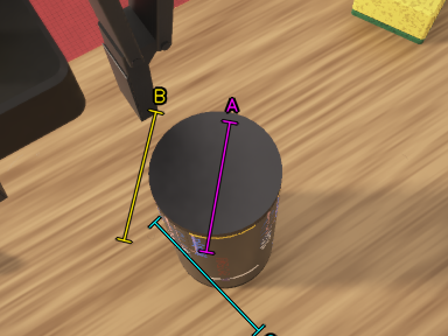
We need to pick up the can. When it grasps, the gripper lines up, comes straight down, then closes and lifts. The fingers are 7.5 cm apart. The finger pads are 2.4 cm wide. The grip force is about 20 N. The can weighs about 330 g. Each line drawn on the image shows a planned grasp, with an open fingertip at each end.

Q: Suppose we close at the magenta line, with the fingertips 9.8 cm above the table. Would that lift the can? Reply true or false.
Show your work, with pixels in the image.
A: Open fingertips: (206, 252) and (229, 122)
Way in: clear.
The fingers overlap it by 2.4 cm from their tips.
Width at the pads: 6.5 cm
Once gripped, the pads press on it head-on.
Weight: about 330 g
Center of mass: (220, 210), 0.0 cm horizontally from the middle of where it's gripped
The pads can hold that.
Answer: true
